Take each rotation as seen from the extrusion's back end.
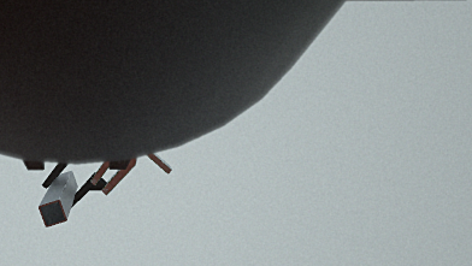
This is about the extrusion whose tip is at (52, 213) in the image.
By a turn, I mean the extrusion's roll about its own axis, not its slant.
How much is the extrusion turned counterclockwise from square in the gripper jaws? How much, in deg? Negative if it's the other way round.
30.2
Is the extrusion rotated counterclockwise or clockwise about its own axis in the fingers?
counterclockwise
